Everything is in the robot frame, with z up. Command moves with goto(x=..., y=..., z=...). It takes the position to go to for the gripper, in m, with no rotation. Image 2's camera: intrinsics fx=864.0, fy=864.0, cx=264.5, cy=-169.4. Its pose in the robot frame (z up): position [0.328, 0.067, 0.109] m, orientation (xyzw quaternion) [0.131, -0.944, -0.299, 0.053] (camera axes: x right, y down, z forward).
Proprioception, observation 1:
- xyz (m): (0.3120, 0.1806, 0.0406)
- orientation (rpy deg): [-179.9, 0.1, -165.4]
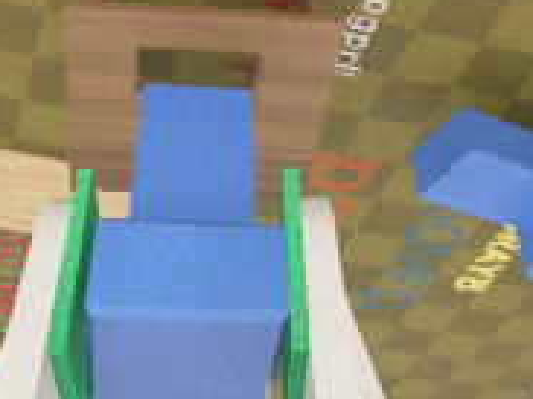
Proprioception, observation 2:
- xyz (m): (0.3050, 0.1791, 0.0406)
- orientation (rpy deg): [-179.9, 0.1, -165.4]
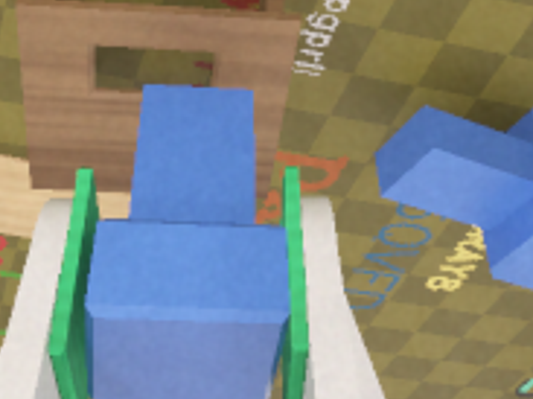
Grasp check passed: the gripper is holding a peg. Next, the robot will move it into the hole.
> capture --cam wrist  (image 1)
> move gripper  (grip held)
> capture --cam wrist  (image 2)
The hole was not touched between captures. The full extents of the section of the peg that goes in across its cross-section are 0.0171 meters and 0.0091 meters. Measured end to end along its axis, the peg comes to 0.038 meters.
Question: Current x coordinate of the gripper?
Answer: 0.3050
